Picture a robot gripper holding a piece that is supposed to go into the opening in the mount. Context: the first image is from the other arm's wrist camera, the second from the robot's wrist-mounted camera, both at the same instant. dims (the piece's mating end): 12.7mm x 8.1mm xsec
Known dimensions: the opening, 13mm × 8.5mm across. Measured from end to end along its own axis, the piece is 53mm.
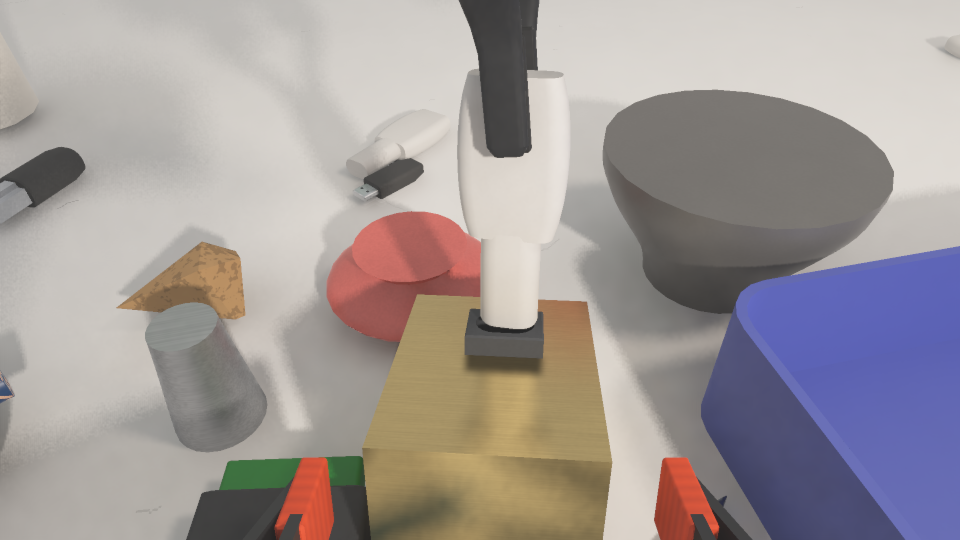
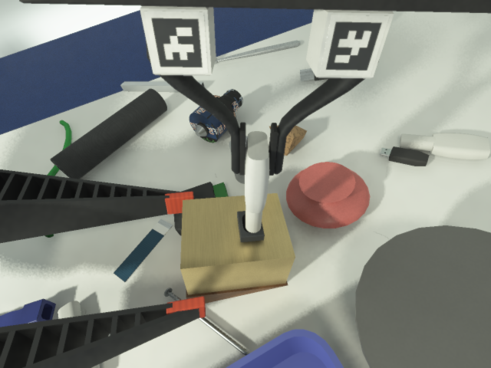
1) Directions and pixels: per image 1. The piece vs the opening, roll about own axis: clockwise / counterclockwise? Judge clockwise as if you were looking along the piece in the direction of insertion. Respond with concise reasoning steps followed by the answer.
Across its tip, its midline runs from (482, 315) to (535, 321)
Matched to the opening, that would run from (482, 317) to (535, 319)
So it's rolled about 8° clockwise
Final answer: clockwise
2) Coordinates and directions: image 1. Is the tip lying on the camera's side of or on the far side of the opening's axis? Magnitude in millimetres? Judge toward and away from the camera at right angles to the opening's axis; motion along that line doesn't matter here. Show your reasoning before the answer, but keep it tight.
Image 1: tip at (508, 318), opening at (505, 322)
Image 2: tip at (253, 223), opening at (250, 222)
Let g be the gap along the axis, d the offset away from image 1's camera, and s the offset to the right in image 1
s ≈ 0.7 mm
In image 1 it looks 0.9 mm out along the axis: 0.86 g + 0.51 d = 0.9
In image 2 it looks 1.4 mm across the axis (right is positive): 0.97 d + 0.25 s = 1.4
Solving: g = 0.3 mm, d = 1.3 mm
Final answer: 1.3 mm to the far side
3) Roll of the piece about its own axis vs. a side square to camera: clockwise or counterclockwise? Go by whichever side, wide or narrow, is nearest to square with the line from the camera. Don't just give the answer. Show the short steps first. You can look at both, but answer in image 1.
Across its tip, its midline runs from (482, 315) to (535, 321)
Square to the camera, that would run from (482, 317) to (535, 319)
So it's rolled about 9° clockwise
Final answer: clockwise
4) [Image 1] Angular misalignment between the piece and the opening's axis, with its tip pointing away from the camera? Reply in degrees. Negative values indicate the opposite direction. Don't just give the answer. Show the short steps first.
Tip at (508, 318)
30 mm back along its center line: (512, 190)
If it were straight, that would be at (512, 189)
The difference has a component of 1.4 px towards the camera
At about 1.59 px/mm, that's 1.4 / 1.59 = 0.9 mm
Its tail end leans asin(0.9 / 30) = 2° that way, so its tip points away from the camera
Final answer: +2
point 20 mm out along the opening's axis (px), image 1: (507, 239)
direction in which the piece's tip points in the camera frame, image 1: [0.00, 0.89, 0.46]
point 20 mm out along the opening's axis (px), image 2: (252, 198)
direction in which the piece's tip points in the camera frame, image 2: [-0.01, 0.68, 0.73]
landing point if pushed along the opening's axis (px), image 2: (253, 223)
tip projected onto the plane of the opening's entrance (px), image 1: (508, 320)
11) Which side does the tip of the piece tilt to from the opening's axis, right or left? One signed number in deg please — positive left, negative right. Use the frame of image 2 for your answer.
-2
